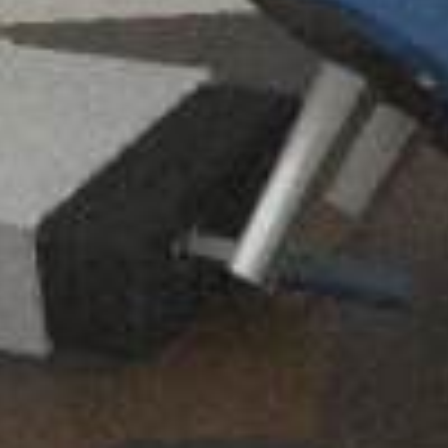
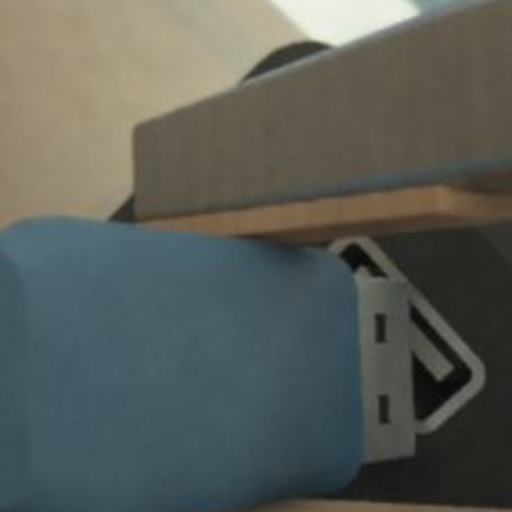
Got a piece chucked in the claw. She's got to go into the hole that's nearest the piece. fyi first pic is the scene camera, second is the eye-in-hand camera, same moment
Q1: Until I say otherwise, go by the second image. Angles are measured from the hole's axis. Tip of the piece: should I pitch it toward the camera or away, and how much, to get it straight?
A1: Away, 2°

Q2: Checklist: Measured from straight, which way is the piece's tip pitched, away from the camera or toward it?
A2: The tip is pitched 2° toward the camera.

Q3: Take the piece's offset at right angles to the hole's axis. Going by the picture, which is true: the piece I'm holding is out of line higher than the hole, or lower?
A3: lower

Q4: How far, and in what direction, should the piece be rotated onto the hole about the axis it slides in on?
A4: 40 degrees counterclockwise

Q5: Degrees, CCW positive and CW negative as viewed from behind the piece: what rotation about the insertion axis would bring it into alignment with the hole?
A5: 40°

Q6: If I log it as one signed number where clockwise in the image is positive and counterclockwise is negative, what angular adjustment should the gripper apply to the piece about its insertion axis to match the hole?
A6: -40°
